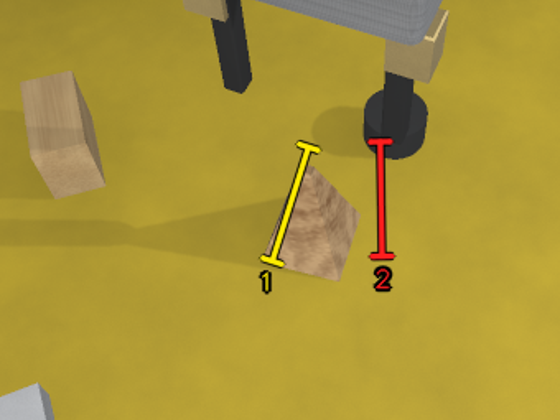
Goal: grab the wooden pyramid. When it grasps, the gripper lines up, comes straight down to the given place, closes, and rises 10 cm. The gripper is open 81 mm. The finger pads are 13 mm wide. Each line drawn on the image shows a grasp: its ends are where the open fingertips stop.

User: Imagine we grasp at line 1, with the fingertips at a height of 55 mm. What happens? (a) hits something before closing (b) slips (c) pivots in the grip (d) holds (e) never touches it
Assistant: d
